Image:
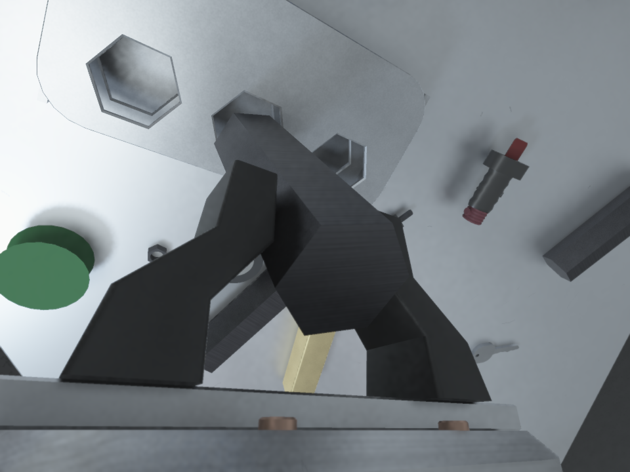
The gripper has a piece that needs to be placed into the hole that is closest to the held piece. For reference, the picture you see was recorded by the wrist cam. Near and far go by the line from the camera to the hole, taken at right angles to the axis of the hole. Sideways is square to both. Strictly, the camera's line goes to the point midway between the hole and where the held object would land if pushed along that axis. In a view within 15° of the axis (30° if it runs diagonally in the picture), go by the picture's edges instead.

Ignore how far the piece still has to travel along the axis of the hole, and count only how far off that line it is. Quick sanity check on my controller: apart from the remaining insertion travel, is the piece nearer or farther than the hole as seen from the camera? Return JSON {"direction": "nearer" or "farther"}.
{"direction": "farther"}
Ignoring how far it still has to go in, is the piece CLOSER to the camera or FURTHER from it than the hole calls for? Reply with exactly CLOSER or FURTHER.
FURTHER
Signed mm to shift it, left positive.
-2.5 mm
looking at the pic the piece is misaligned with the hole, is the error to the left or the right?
to the left
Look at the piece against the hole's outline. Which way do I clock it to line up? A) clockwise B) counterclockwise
A
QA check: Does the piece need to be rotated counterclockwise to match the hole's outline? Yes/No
No
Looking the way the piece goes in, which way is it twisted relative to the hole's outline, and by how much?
Counterclockwise, 19°
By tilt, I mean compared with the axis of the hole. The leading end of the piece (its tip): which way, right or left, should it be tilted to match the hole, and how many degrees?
Right, 3°
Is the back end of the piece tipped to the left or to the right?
right
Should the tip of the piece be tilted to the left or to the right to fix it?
The tip should be tilted to the right.
